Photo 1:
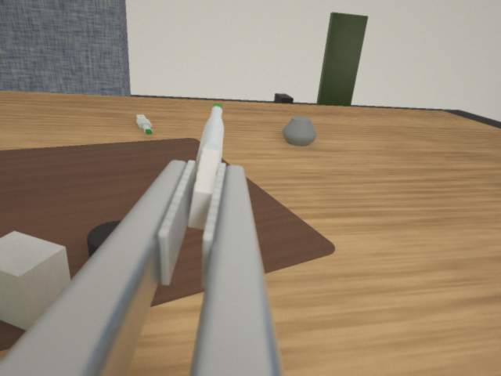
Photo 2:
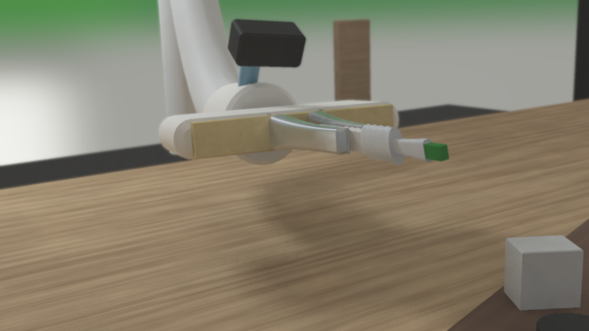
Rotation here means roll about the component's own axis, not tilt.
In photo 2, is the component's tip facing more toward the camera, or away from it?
Toward
